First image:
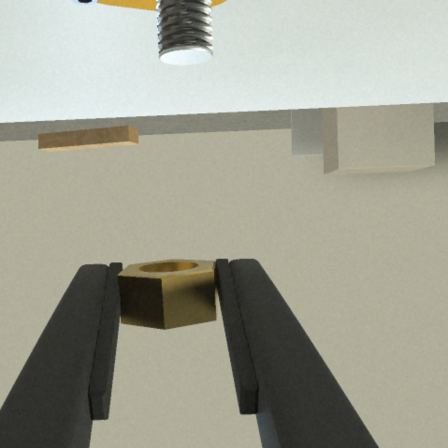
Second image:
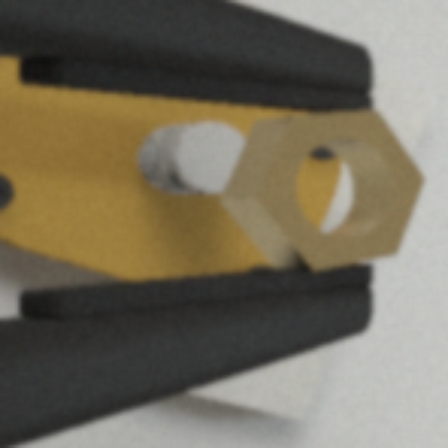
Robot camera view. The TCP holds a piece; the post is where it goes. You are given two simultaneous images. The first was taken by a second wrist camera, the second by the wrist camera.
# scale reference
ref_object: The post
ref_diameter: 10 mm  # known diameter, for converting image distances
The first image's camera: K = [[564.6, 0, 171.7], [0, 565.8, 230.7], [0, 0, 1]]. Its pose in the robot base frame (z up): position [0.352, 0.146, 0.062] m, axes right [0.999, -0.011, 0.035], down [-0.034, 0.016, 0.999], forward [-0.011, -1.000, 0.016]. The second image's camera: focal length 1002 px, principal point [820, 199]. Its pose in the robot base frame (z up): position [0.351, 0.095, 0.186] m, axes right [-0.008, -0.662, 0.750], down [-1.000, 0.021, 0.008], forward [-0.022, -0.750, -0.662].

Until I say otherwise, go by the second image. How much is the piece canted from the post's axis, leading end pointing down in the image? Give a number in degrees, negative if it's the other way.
1.5
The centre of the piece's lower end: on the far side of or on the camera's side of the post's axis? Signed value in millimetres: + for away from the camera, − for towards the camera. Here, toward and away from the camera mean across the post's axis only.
-2
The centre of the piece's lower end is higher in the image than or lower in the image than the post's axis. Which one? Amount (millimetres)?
lower, 4 mm
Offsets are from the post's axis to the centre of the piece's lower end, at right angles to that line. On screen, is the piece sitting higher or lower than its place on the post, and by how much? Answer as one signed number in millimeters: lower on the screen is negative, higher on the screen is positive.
-4 mm
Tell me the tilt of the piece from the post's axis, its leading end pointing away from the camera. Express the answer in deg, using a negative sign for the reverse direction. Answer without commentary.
-4.7
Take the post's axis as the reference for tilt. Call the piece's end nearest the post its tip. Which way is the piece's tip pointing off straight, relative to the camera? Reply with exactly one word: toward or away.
toward
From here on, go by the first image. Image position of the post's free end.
[186, 57]
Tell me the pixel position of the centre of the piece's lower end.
[168, 266]
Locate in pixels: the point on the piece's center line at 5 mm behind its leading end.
[170, 295]
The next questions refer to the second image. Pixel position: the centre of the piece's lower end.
[307, 190]
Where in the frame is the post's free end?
[214, 157]
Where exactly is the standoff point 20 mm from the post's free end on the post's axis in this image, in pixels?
[271, 154]
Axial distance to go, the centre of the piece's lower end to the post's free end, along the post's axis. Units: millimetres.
36 mm
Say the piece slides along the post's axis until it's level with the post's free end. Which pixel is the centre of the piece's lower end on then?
[196, 189]
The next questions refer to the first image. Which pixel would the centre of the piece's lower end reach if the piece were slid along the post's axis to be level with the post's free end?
[161, 54]
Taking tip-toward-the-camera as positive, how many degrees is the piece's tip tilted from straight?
4.7 degrees
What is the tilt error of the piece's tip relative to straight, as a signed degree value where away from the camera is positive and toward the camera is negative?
-4.7°
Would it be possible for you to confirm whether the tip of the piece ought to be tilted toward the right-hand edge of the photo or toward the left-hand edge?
It ought to be tilted toward the right-hand edge.
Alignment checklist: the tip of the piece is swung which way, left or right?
left
